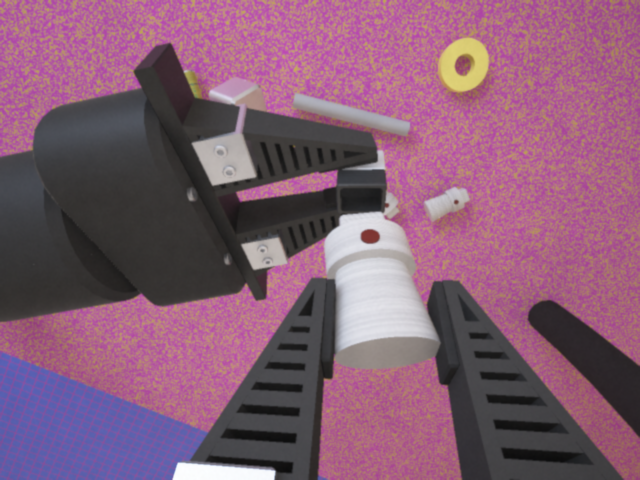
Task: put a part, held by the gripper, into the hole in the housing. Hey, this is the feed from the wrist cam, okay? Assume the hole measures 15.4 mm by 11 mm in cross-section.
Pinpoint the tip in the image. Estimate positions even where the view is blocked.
(361, 224)
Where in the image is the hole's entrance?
(361, 200)
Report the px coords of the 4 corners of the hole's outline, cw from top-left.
(339, 188), (383, 187), (381, 211), (340, 211)
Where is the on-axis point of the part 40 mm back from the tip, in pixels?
(383, 328)
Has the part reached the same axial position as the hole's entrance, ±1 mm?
No
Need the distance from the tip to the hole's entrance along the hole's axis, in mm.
14 mm
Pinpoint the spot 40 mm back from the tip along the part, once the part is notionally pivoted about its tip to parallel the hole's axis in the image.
(362, 329)
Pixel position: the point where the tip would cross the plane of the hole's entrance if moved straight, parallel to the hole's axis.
(360, 199)
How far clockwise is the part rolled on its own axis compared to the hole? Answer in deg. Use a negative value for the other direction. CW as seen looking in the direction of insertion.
0
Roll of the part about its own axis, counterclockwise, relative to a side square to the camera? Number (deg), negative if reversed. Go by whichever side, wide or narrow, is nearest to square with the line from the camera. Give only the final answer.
-10
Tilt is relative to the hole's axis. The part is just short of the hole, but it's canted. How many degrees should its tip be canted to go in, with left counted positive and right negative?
-8°
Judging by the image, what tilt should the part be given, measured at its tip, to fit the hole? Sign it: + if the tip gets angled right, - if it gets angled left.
8°
